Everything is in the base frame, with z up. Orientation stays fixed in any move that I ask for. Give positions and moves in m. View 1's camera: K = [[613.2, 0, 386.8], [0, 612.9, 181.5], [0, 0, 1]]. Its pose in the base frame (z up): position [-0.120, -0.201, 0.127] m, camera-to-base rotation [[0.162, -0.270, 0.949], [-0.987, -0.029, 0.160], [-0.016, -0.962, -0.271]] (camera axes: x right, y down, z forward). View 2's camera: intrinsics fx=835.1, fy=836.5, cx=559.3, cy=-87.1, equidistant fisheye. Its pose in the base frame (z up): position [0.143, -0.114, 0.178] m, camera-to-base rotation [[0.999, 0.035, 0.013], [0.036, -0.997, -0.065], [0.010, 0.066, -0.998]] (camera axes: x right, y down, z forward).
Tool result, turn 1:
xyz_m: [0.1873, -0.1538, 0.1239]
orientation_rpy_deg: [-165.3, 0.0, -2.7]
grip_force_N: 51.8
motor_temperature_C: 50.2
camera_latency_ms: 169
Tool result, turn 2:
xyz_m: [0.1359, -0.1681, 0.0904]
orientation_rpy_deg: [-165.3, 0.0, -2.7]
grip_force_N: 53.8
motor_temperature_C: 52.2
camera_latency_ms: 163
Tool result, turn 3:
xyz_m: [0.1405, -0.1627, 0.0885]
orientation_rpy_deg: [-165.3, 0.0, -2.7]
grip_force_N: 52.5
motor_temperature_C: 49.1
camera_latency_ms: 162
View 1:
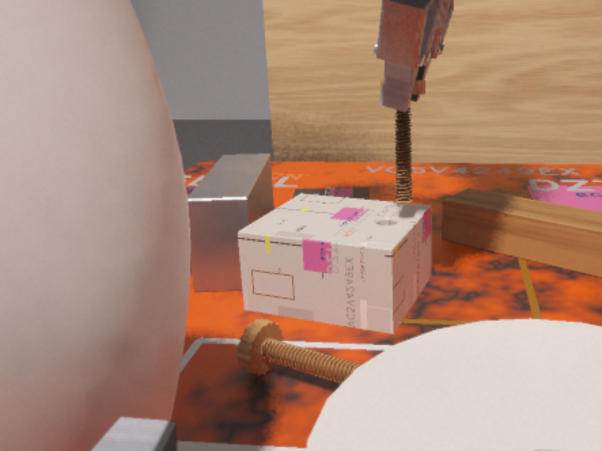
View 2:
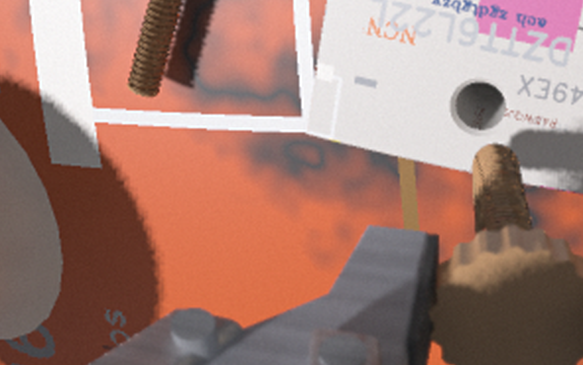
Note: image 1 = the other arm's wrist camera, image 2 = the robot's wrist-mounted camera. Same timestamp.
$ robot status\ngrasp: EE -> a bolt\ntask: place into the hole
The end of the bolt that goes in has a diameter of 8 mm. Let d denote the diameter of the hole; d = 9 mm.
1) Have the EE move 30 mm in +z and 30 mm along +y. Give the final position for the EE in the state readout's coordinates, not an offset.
[0.1405, -0.1327, 0.1185]
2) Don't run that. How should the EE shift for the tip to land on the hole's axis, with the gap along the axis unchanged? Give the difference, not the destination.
[-0.0033, 0.0073, 0.0000]
